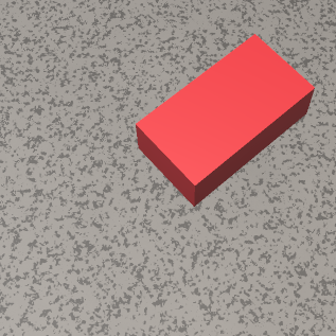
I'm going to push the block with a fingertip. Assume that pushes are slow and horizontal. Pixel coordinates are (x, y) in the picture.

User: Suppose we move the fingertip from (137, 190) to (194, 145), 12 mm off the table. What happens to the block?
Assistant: It slides along with almost no turn.
